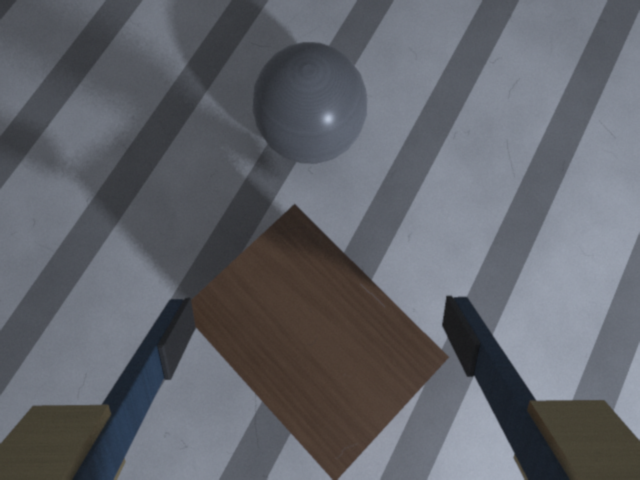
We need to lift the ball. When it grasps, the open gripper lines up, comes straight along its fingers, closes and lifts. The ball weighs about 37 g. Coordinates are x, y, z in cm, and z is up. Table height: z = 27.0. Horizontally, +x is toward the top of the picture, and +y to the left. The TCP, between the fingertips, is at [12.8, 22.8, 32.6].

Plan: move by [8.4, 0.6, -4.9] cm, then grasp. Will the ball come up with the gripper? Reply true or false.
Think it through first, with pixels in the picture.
Open fingertips: [225, 131] and [386, 130]
Their height above the table: 0.7 cm
Way in: clear.
The fingers overlap it by 3.6 cm from their tips.
Width at the pads: 4.6 cm
Once gripped, the pads press on it about 15° from head-on.
Weight: about 37 g
Center of mass: [310, 106]
The pads can hold that.
Answer: true

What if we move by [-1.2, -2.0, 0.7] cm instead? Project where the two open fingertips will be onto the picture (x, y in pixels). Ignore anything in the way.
[254, 354] and [524, 352]

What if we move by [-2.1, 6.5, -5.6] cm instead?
[83, 363] and [257, 361]

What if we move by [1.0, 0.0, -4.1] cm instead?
[227, 289] and [410, 287]

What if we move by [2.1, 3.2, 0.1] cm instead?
[95, 245] and [339, 243]

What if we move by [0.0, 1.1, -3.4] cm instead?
[192, 313] and [387, 311]

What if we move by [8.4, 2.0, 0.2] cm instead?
[148, 61] and [370, 60]

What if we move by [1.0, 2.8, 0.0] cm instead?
[105, 279] and [351, 277]
